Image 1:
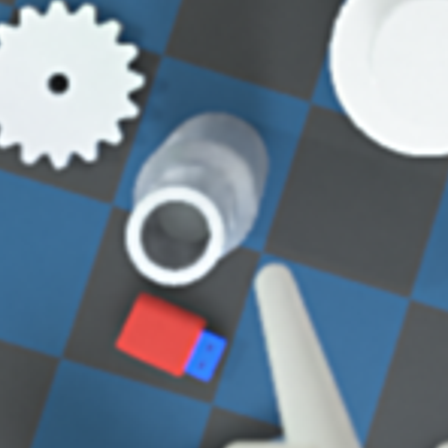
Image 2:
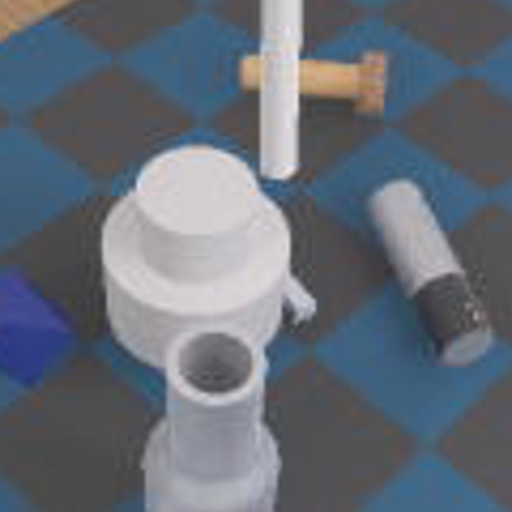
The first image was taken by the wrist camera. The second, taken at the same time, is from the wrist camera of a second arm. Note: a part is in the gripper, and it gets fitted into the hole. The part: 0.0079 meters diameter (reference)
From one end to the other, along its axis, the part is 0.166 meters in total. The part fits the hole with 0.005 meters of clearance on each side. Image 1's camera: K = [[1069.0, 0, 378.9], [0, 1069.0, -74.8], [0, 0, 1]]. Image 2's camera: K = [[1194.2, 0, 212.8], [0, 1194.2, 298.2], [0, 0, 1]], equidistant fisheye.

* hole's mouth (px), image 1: (175, 235)
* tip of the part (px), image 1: (274, 283)
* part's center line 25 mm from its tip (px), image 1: (281, 307)
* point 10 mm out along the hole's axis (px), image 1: (169, 245)
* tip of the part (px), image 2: (277, 168)
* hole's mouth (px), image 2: (215, 362)
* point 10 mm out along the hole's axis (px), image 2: (216, 337)
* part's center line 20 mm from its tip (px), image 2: (279, 93)
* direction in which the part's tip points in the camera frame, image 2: [0.02, 0.72, 0.69]
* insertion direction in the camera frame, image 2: [-0.02, 0.62, 0.78]
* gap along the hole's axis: 41.4 mm
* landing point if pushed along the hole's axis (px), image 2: (267, 286)
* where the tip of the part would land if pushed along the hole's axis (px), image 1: (281, 236)
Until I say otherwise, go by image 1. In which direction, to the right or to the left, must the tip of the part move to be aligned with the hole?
left
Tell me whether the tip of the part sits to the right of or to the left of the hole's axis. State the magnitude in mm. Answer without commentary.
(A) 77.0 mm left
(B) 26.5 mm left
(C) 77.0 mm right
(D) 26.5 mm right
D
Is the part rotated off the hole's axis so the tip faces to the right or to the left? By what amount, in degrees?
left, 6°
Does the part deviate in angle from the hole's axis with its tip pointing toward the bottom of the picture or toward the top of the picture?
down
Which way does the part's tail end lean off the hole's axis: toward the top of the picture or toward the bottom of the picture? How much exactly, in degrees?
up, 5°
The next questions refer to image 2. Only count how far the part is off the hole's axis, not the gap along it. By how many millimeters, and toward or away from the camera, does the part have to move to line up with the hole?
24.1 mm toward the camera.
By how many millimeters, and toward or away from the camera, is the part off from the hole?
24.1 mm away from the camera.
